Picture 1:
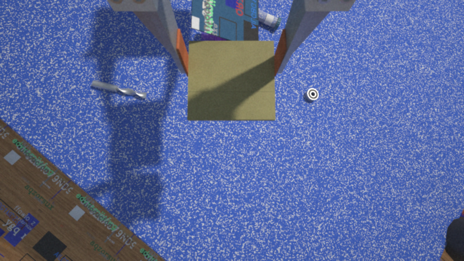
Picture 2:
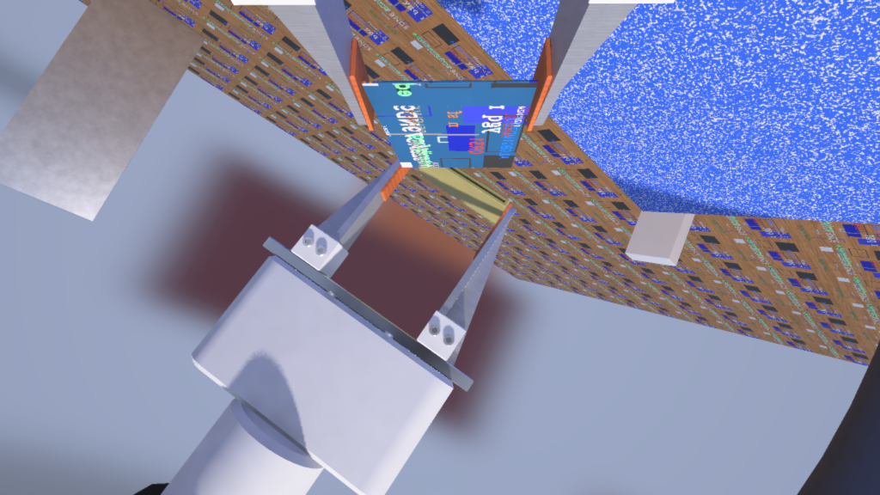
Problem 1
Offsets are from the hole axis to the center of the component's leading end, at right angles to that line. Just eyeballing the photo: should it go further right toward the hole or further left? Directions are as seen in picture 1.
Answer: It should go further right.
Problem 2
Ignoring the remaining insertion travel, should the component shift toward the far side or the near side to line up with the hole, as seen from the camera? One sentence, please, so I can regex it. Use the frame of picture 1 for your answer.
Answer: It should shift toward the near side.
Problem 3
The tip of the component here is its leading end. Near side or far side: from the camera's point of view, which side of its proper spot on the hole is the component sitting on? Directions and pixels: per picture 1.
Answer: Far side
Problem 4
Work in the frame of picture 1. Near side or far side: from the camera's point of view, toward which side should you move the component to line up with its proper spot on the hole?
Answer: Near side
